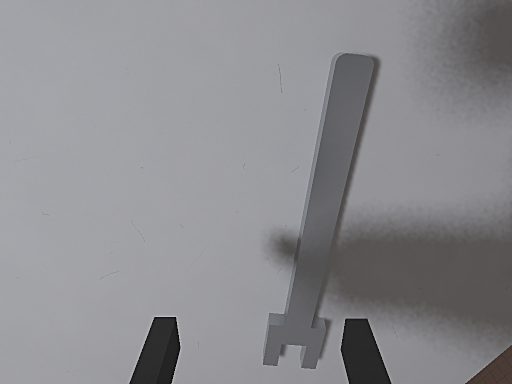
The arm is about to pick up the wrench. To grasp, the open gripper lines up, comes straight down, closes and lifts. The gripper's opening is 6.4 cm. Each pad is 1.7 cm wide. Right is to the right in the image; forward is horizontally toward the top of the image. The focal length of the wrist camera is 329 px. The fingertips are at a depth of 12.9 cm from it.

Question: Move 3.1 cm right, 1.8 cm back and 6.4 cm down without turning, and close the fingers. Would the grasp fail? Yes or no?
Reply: Yes

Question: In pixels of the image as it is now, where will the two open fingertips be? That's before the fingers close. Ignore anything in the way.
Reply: [258, 265] and [366, 265]

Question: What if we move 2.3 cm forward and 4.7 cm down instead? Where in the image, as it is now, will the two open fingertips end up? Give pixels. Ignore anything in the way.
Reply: [195, 219] and [326, 219]

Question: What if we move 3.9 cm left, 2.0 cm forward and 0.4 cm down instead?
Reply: [73, 284] and [242, 285]

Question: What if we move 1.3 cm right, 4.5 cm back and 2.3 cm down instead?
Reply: [222, 358] and [347, 359]

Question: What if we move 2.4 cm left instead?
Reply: [117, 331] and [280, 332]

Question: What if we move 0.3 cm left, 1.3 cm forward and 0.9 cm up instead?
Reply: [158, 327] and [343, 329]

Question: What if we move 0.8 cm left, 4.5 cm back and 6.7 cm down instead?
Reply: [197, 297] and [298, 297]

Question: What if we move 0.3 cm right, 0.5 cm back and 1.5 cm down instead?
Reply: [194, 312] and [340, 313]
